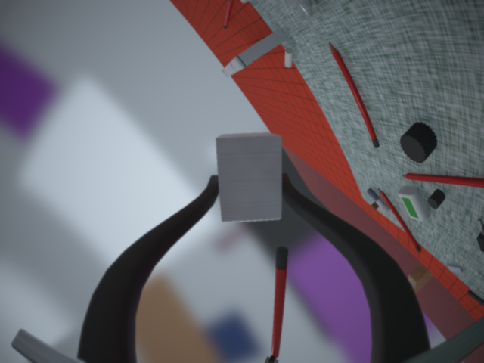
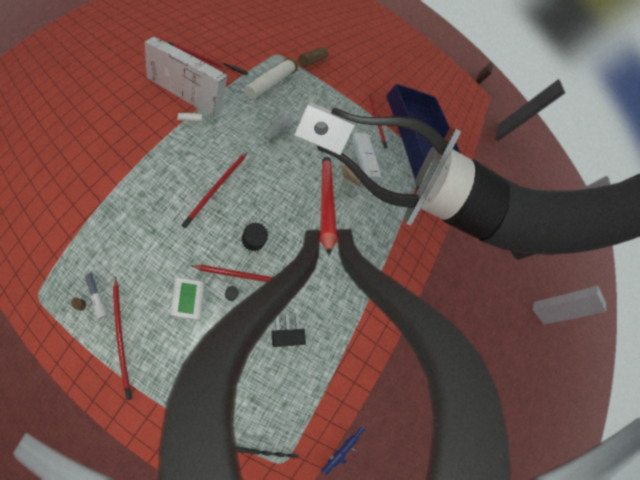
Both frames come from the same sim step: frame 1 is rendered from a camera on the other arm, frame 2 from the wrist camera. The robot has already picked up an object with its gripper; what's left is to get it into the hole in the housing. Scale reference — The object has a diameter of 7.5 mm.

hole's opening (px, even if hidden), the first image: (247, 204)
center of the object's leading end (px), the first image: (282, 248)
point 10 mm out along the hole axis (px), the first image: (248, 219)
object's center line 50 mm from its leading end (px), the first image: (279, 304)
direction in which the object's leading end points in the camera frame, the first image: [-0.04, -0.96, -0.26]
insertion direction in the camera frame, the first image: [-0.04, -0.96, -0.26]
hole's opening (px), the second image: (321, 128)
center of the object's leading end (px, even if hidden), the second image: (326, 160)
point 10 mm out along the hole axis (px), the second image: (321, 130)
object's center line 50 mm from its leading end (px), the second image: (327, 180)
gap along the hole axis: 25.3 mm
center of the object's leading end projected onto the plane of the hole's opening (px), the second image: (326, 153)
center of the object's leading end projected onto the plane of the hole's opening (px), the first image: (283, 210)
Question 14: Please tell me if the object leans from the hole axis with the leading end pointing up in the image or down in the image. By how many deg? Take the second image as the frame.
0 degrees
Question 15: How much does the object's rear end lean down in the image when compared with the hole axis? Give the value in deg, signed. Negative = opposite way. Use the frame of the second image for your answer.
0
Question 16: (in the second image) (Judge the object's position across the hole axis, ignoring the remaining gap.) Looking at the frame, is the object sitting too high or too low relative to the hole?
Too low
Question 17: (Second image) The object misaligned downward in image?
Yes
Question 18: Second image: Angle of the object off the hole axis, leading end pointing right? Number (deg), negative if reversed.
0
